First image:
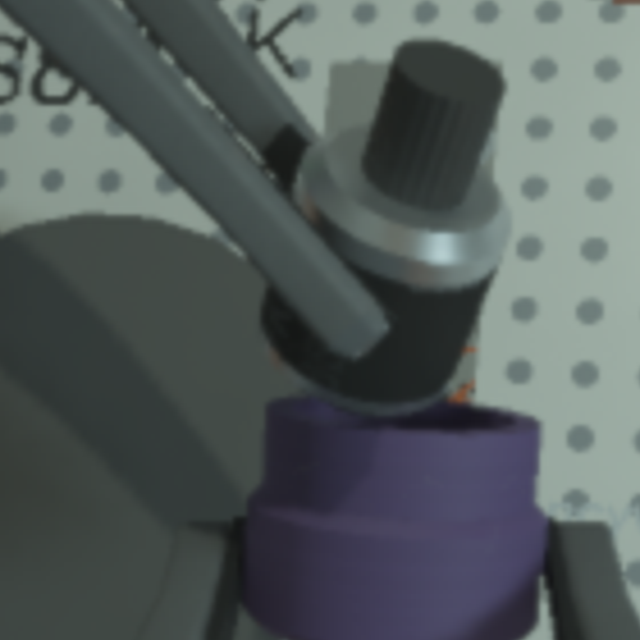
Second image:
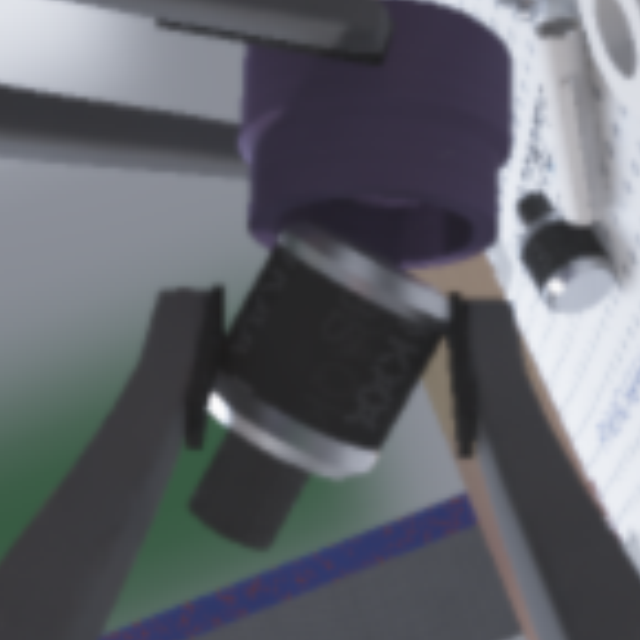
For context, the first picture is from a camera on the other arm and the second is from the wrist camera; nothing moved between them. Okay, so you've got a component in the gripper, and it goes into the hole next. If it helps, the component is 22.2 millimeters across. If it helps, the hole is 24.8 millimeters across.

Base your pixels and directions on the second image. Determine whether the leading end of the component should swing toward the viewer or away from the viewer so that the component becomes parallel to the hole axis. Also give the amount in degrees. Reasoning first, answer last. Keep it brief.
If it were straight, the component would be seen about 72° from end-on
It's seen about 93° from end-on
Its back end leans 93 - 72 = 21° away from the viewer, so its leading end points toward the viewer
Answer: 21° away

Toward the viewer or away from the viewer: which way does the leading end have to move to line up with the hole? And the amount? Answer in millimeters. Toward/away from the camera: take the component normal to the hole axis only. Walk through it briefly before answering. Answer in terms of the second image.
The second image: leading end at [377, 258], hole at [373, 233]
The first image: leading end at [352, 359], hole at [404, 413]
Let g be the gap along the axis, d the offset away from the second image's camera, and s the offset to the right in the second image
s ≈ 0.5 mm
In the second image it looks 3.0 mm out along the axis: 0.95 g + 0.32 d = 3.0
In the first image it looks -6.2 mm across the axis (right is positive): 0.98 d + 0.2 s = -6.2
Solving: g = 5.3 mm, d = -6.4 mm
Answer: 6.4 mm away

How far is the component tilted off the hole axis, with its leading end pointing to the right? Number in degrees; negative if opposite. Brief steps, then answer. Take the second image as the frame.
Leading end at [377, 258]
30 mm back along its center line: [252, 482]
If it were straight, that would be at [370, 519]
The difference has a component of 122.4 px to the left
At about 8.81 px/mm, that's 122.4 / 8.81 = 13.9 mm
Its back end leans asin(13.9 / 30) = 28° that way, so its leading end points to the right
Answer: +28
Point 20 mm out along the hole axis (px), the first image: [417, 227]
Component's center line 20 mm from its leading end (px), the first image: [403, 209]
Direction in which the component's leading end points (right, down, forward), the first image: [-0.28, 0.67, 0.68]
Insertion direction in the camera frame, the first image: [-0.07, 0.97, 0.22]
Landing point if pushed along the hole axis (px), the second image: [378, 215]
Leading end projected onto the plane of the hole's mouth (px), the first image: [349, 407]
